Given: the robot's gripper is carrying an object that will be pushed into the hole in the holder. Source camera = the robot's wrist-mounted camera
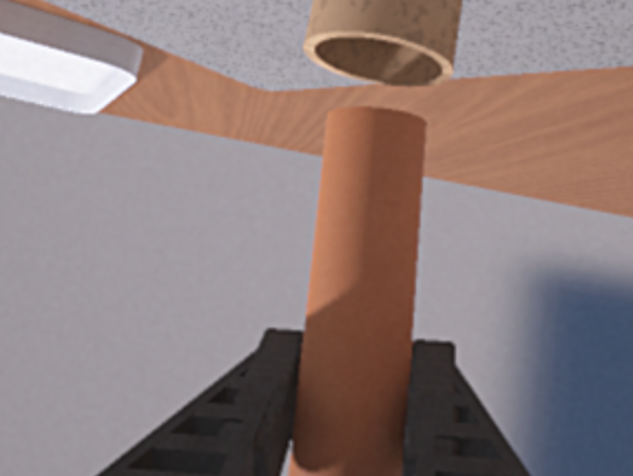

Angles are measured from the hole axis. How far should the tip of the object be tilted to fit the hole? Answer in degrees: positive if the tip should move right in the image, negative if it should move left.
+4°
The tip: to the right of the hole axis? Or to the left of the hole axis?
right
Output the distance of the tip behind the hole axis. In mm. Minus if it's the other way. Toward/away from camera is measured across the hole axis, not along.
10.0
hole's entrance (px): [378, 62]
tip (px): [377, 120]
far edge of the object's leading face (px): [375, 130]
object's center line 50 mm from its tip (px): [354, 385]
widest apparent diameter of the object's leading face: 99 px
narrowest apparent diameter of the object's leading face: 24 px
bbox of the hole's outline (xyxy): [314, 36, 442, 83]
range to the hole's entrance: 11.1 cm
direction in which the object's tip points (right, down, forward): [0.07, -0.97, 0.24]
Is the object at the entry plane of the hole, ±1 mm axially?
no
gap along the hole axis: 8.8 mm
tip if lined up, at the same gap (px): [370, 106]
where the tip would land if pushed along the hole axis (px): [384, 79]
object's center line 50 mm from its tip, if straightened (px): [332, 382]
